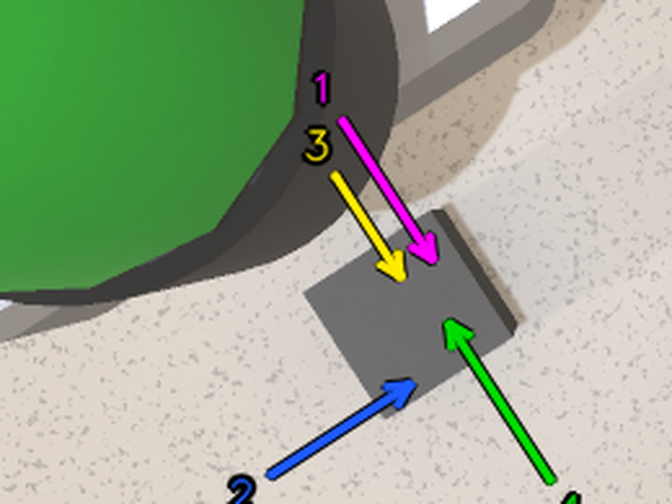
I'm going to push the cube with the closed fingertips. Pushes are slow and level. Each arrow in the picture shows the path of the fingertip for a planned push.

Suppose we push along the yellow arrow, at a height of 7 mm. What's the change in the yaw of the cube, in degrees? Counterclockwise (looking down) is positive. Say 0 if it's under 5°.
0
